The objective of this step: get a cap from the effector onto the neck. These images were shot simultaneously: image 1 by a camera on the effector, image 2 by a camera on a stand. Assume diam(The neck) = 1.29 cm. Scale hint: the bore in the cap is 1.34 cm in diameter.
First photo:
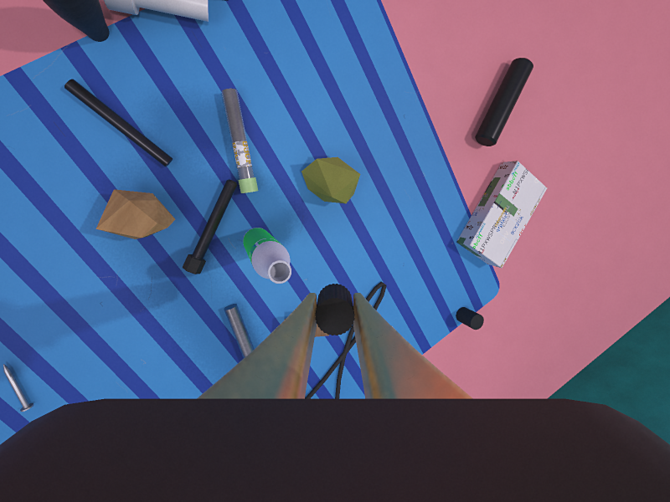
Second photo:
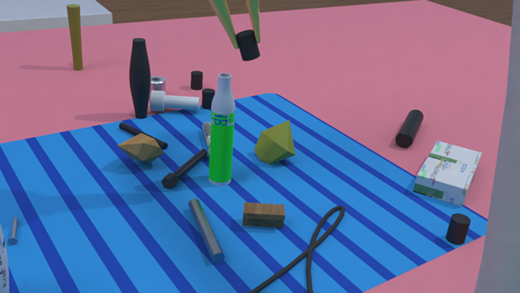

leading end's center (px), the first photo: (334, 300)
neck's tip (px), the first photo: (279, 272)
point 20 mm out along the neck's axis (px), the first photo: (286, 281)
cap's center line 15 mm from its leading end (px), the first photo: (334, 310)
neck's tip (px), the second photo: (224, 75)
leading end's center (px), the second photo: (251, 57)
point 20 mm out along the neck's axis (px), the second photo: (225, 55)
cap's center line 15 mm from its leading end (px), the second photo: (247, 42)
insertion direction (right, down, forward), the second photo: [-0.07, 0.88, 0.47]
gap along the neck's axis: 22.5 mm
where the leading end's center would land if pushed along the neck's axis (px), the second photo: (249, 80)
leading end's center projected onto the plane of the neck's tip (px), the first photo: (322, 287)
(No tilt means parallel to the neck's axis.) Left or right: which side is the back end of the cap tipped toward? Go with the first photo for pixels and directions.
Left
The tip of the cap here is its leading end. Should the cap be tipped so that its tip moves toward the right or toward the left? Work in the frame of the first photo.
Its tip should move toward the left.
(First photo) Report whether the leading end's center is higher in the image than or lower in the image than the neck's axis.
lower
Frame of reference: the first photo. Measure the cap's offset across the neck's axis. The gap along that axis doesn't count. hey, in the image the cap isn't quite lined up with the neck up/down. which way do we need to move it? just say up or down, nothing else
up
